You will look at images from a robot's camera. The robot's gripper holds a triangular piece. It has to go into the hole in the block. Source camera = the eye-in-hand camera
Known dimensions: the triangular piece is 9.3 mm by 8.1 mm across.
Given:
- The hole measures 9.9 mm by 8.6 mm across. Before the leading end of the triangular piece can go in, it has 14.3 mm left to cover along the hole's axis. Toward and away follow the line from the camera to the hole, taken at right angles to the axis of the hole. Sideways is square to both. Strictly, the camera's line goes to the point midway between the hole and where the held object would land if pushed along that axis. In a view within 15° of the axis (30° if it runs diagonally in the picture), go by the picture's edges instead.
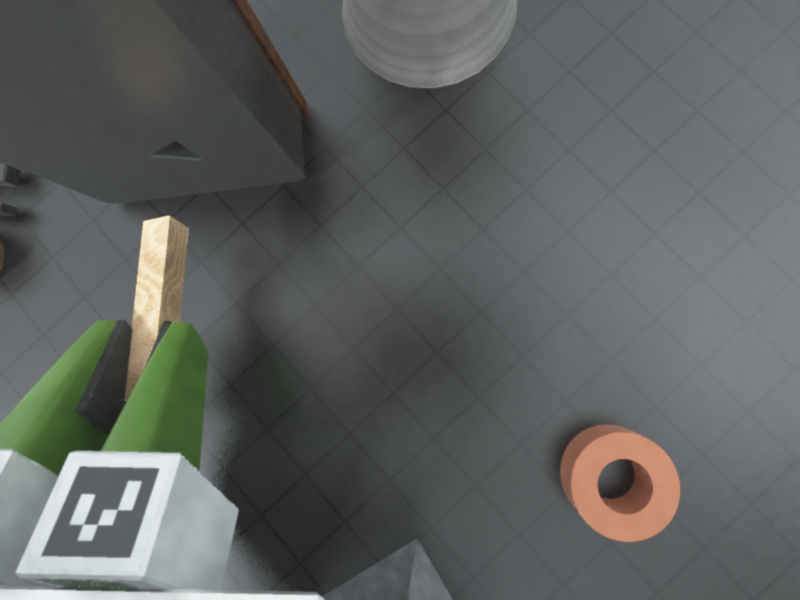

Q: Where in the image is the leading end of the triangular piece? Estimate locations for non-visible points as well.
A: [167, 221]
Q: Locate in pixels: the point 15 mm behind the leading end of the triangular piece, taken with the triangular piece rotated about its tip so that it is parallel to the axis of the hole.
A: [170, 287]
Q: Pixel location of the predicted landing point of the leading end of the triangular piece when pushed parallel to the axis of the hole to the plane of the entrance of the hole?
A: [164, 160]
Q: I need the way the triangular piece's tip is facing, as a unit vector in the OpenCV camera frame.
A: [0.02, -0.99, 0.15]
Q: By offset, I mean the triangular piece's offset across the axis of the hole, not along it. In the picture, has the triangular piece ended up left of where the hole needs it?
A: Yes
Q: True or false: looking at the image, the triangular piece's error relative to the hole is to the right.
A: False
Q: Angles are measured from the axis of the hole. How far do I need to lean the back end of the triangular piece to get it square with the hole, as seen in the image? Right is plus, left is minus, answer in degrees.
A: 7°
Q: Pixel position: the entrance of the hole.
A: [176, 153]
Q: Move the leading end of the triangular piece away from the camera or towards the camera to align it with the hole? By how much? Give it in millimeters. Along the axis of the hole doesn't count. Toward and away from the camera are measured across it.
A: 4.7 mm towards
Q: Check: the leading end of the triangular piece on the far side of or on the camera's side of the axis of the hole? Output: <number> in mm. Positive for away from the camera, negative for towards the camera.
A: 4.7
